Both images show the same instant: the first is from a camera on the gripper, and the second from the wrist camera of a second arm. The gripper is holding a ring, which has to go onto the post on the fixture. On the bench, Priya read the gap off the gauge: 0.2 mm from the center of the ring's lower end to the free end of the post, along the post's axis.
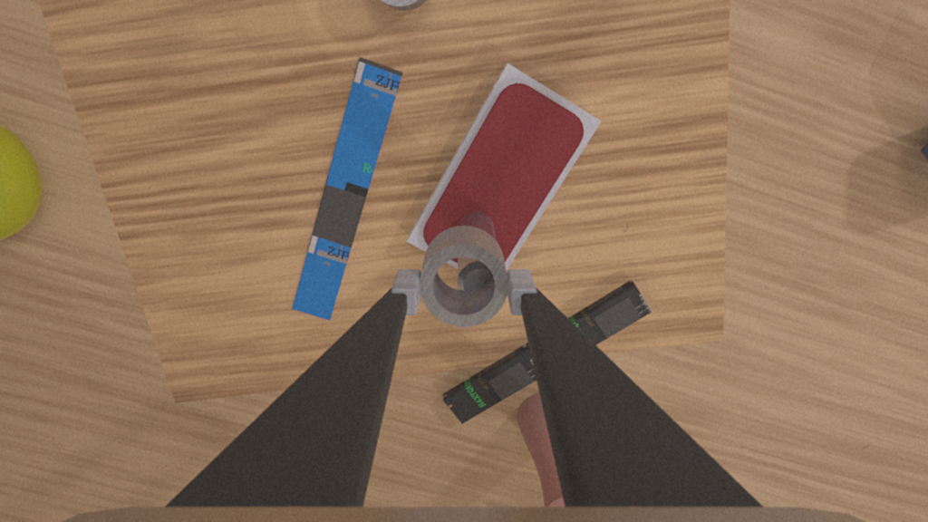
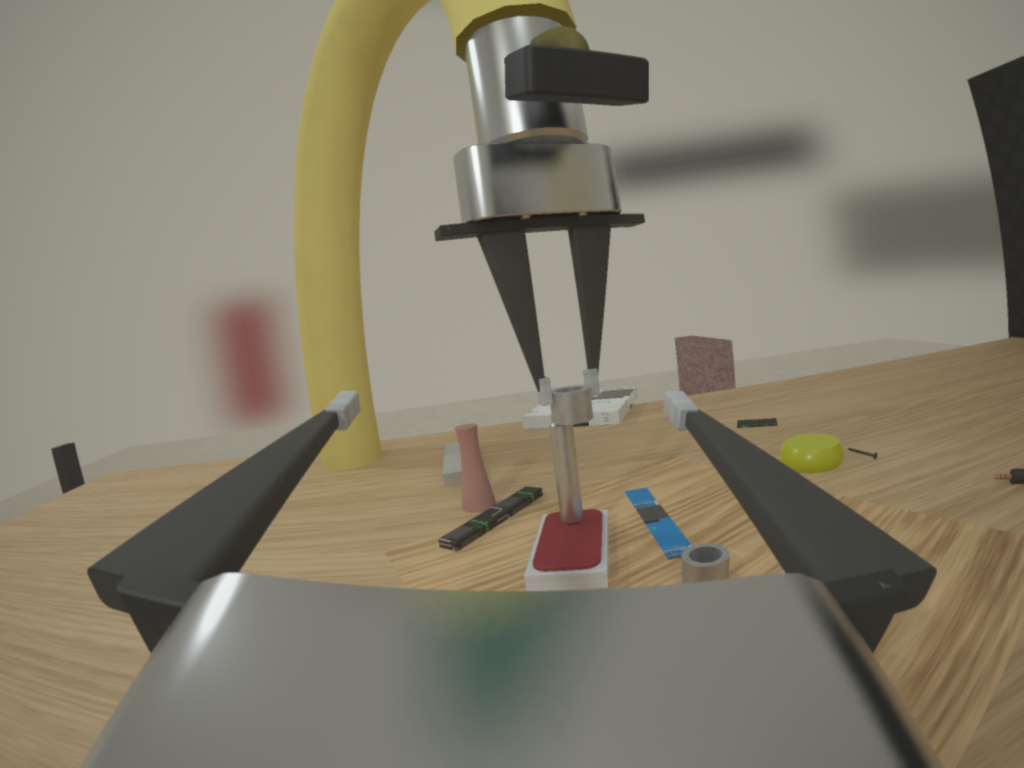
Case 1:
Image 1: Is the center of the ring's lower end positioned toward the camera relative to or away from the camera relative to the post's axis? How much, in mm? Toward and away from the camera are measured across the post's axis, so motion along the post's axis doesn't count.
Toward, 7 mm
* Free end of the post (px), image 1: (480, 284)
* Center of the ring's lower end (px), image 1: (463, 264)
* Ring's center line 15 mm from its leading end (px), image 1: (463, 282)
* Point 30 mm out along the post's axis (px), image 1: (483, 328)
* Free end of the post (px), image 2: (560, 420)
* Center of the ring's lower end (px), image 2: (572, 420)
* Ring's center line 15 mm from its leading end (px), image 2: (569, 394)
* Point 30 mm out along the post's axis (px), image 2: (553, 369)
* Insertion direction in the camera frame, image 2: [0.14, 0.98, 0.14]
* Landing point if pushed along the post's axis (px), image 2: (573, 420)
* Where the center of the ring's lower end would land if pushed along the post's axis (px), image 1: (463, 264)
